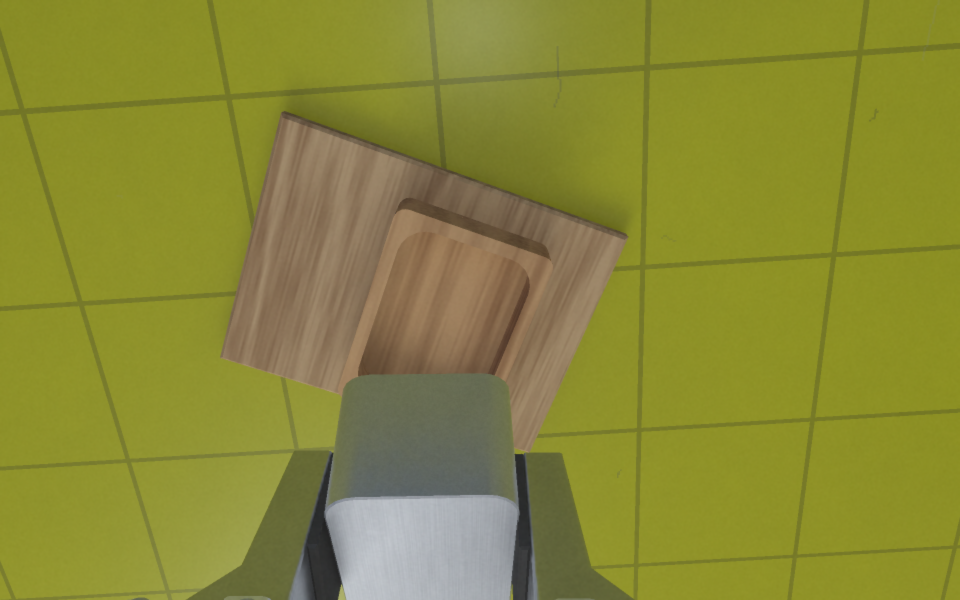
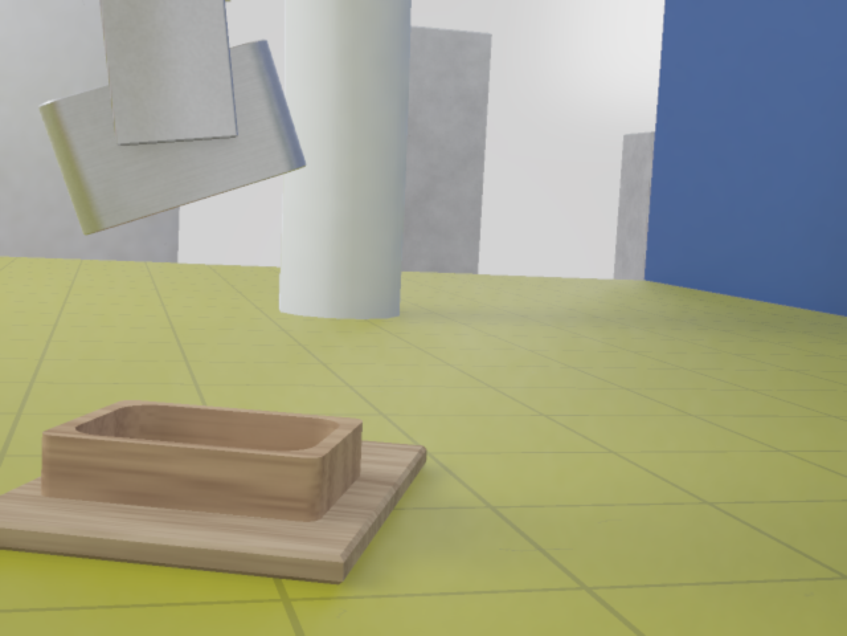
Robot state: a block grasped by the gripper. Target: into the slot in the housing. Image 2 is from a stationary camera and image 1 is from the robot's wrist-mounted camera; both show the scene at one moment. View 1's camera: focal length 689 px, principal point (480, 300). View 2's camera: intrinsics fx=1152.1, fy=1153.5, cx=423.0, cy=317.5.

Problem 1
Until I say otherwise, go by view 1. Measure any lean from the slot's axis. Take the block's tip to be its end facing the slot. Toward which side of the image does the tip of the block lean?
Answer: Left
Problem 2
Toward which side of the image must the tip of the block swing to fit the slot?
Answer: Right
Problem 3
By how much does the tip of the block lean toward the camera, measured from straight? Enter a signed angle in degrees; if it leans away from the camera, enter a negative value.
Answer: 20°
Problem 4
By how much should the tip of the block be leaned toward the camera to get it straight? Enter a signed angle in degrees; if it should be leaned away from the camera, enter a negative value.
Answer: -20°
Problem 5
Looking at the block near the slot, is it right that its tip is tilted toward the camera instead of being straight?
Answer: Yes
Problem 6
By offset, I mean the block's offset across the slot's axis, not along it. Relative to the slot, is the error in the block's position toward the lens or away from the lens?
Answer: Away from the lens
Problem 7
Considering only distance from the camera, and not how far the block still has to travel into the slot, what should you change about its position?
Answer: Move it closer to the camera
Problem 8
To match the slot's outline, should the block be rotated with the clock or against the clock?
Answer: with
